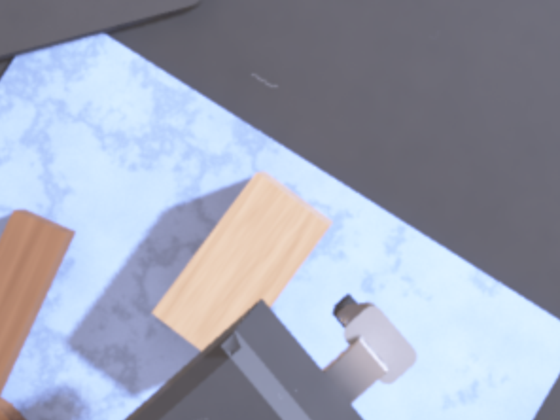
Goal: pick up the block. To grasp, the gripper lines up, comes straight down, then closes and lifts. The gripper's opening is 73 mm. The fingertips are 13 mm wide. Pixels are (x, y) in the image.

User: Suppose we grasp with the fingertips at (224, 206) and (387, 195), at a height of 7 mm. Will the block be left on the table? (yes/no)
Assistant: yes
